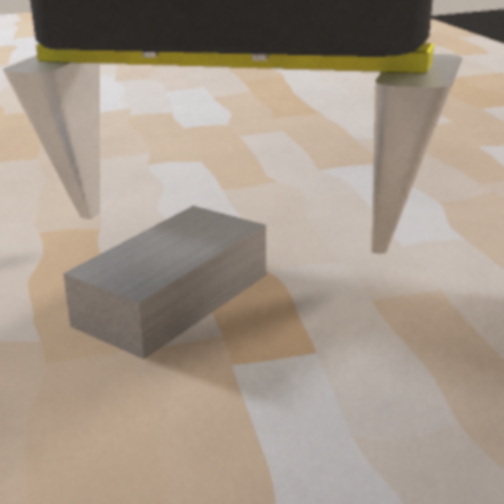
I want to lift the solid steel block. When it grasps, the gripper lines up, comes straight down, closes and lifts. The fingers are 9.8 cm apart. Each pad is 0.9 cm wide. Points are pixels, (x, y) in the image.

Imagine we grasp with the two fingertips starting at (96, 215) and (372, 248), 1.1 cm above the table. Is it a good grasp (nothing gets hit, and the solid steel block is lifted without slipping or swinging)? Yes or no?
No
